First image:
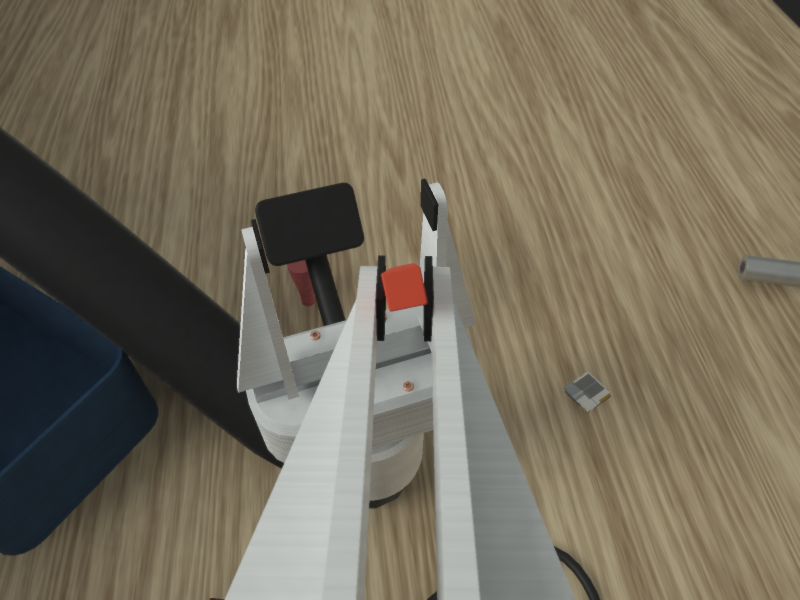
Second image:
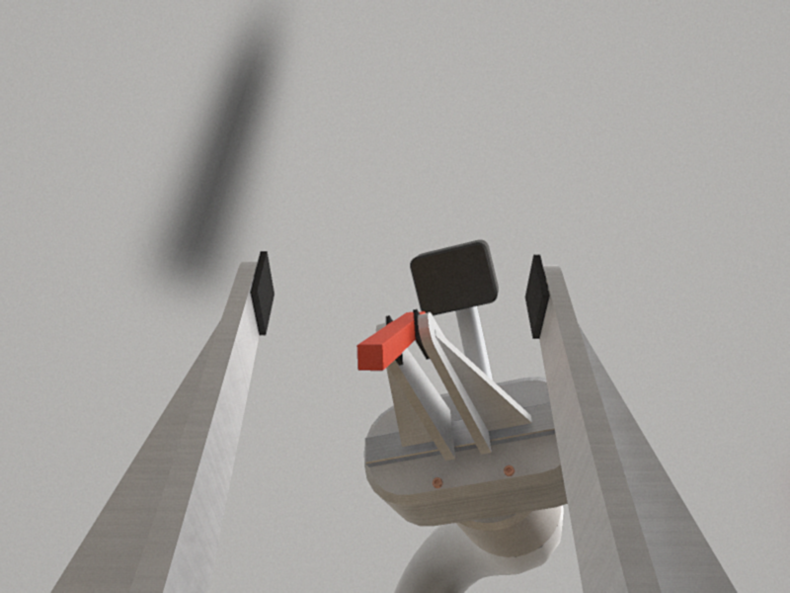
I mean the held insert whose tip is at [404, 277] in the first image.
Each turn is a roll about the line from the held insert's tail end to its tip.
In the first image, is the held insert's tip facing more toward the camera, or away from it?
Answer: away
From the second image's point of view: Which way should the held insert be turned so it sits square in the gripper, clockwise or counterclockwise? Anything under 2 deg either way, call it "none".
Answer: counterclockwise
